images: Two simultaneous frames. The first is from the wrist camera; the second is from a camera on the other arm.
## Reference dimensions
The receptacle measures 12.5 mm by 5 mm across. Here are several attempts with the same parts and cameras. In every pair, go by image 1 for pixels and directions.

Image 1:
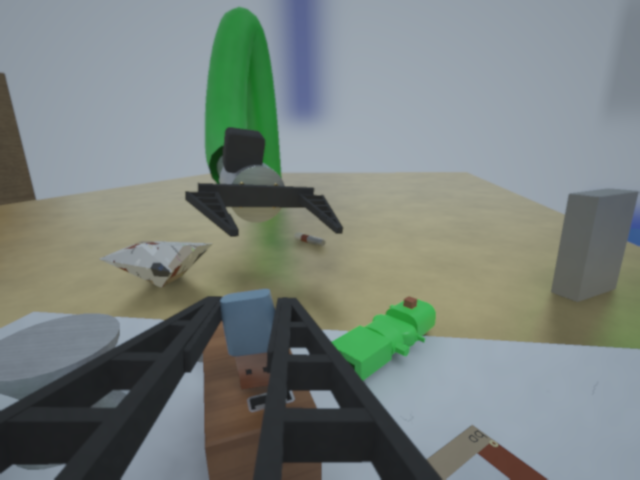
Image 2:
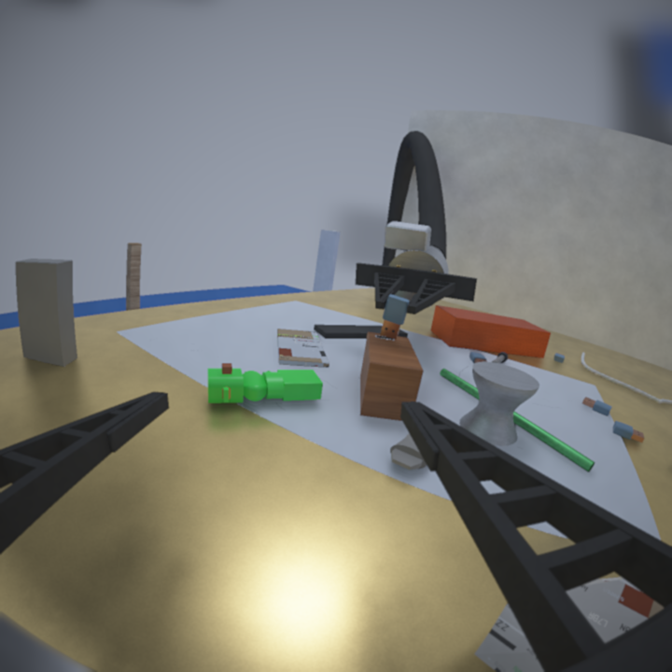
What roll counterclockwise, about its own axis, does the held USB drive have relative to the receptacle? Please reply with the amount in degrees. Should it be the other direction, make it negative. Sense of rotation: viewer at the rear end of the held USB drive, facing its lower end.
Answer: -16
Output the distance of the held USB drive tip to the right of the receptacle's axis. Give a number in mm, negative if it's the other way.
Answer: -2.5
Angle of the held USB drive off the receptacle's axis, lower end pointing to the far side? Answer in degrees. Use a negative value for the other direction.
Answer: -6
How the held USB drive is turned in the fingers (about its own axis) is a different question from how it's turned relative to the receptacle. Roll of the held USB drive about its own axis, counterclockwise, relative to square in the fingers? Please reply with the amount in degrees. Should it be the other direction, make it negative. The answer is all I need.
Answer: 0
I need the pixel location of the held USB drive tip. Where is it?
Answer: (261, 382)
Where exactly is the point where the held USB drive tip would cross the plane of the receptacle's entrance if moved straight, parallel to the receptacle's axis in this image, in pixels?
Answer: (261, 390)

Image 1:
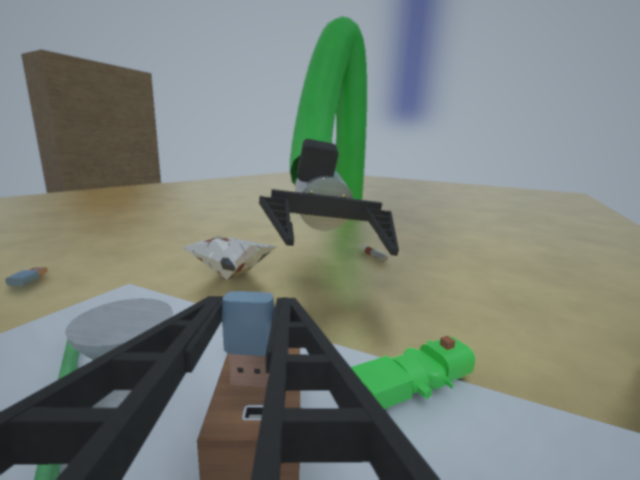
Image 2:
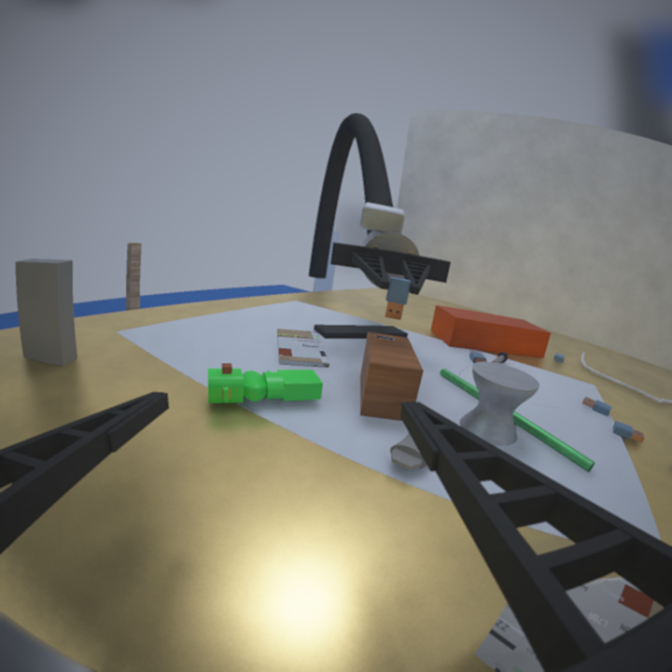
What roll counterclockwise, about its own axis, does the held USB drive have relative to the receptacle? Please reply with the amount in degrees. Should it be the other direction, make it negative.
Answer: -6
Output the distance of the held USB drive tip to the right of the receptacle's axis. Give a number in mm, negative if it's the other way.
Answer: -4.0
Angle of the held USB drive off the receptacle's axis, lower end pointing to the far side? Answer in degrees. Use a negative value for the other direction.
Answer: -2
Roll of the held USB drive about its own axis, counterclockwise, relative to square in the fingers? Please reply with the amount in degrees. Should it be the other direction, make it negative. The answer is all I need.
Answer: -6
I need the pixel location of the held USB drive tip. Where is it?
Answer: (251, 382)
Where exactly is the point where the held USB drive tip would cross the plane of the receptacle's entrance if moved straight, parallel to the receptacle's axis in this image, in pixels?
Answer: (251, 419)

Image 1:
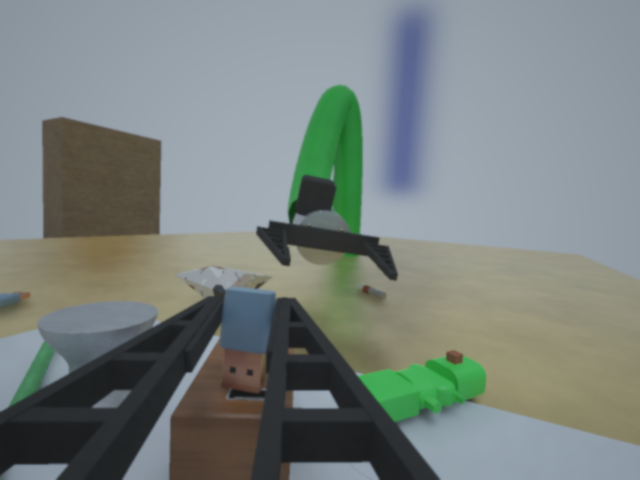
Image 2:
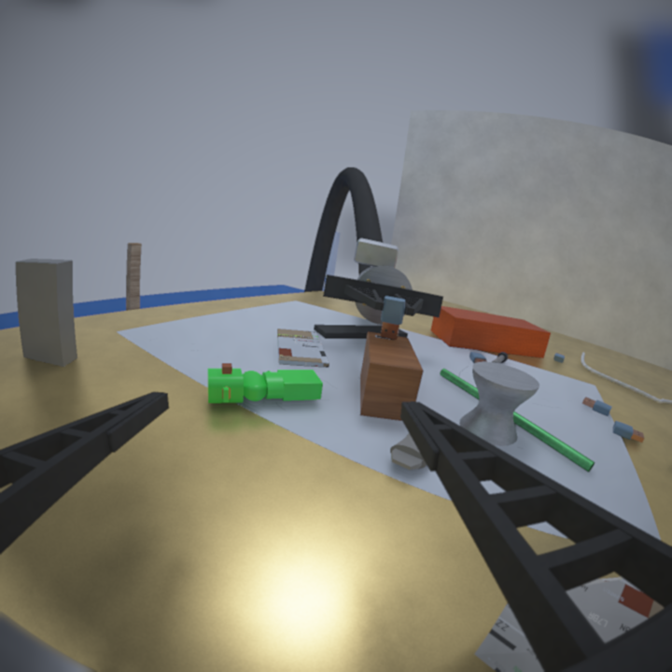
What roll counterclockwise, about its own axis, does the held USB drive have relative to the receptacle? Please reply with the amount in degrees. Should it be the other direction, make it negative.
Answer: -13
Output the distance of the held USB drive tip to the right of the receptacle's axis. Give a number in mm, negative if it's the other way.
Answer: -2.6
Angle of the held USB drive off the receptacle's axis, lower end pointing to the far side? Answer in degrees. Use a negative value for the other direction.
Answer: -5
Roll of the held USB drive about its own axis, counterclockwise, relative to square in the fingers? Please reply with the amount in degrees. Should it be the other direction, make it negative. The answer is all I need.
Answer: -12
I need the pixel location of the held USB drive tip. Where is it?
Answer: (242, 387)
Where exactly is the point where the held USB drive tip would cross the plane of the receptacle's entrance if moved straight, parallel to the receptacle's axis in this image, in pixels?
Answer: (242, 391)

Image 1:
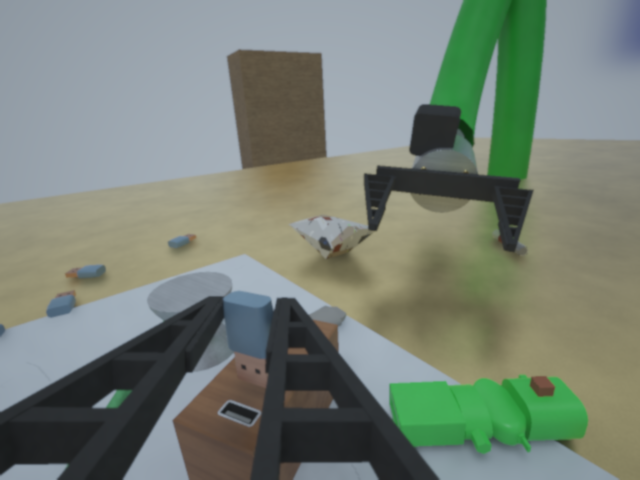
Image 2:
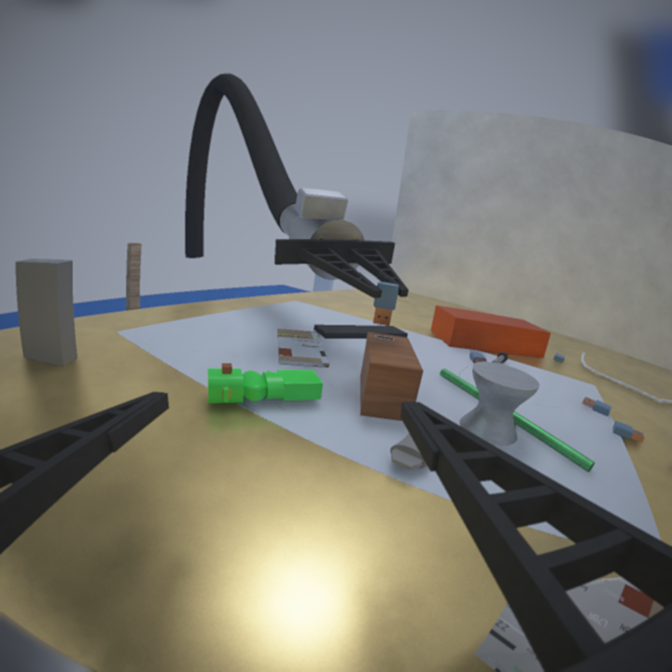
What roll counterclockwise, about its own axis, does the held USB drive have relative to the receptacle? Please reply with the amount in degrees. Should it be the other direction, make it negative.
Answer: 0
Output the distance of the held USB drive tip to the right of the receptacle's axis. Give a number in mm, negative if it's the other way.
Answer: 7.1
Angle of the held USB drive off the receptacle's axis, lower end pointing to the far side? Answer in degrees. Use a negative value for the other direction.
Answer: -2
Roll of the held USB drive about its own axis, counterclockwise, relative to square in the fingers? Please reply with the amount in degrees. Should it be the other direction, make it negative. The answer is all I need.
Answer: -27
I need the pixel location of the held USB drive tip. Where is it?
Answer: (256, 379)
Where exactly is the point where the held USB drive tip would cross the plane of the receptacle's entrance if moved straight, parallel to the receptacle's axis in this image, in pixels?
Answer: (260, 405)

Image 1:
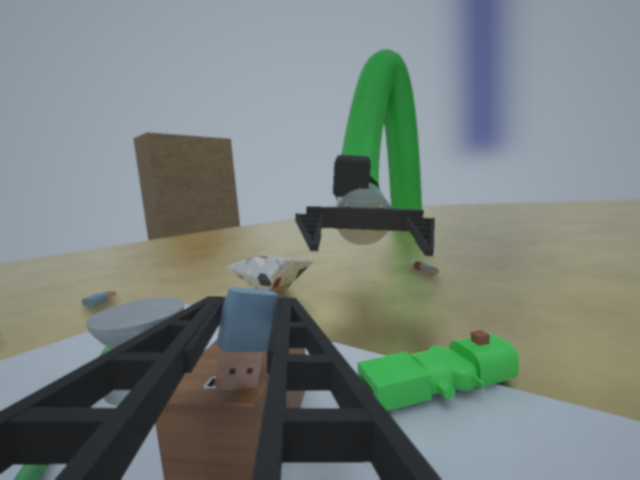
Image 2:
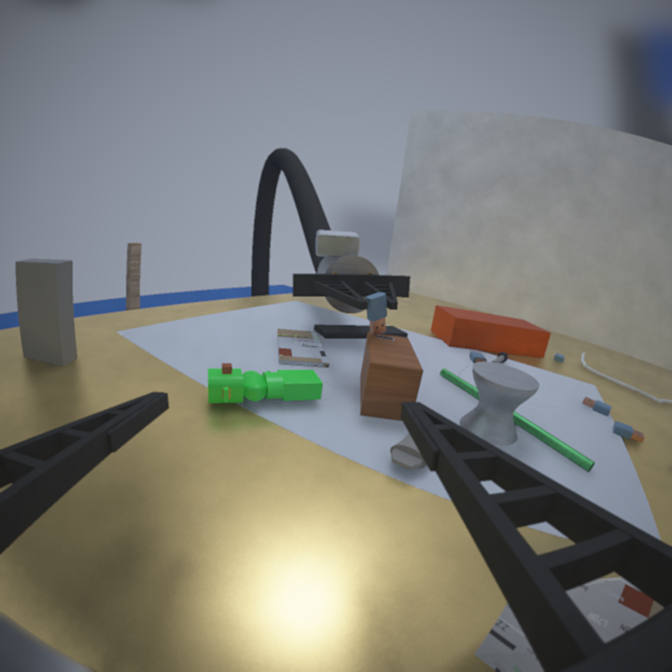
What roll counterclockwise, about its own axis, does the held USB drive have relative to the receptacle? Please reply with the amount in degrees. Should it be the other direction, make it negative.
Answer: 39
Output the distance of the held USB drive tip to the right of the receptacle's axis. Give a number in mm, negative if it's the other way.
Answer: 2.3
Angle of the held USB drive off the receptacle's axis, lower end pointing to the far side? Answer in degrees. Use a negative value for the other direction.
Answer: -3
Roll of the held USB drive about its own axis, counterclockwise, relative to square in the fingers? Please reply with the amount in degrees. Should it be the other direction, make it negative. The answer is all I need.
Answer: 27
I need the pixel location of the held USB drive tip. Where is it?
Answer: (235, 386)
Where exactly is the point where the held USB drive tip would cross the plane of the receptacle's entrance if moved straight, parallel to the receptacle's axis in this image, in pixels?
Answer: (236, 392)
